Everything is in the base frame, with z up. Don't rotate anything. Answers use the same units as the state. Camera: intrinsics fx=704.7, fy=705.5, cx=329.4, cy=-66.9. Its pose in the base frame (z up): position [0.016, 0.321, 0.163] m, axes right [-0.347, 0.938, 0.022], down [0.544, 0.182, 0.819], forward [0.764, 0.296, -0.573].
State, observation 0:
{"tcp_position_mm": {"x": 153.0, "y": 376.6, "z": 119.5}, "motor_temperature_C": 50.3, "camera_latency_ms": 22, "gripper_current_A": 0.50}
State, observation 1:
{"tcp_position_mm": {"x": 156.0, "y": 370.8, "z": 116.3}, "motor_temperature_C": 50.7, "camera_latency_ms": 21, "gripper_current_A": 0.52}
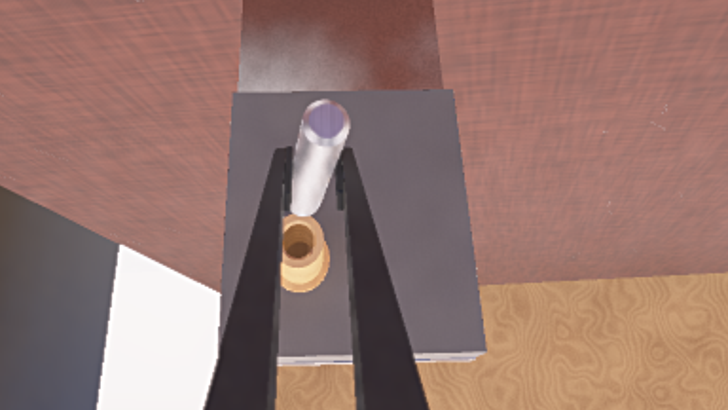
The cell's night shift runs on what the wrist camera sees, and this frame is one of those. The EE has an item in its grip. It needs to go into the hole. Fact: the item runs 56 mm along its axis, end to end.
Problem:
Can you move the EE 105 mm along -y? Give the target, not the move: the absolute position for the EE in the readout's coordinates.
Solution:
{"x": 156.0, "y": 265.8, "z": 116.3}
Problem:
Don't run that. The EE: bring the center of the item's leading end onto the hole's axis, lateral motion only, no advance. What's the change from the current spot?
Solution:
{"x": 0.6, "y": -1.8, "z": 2.6}
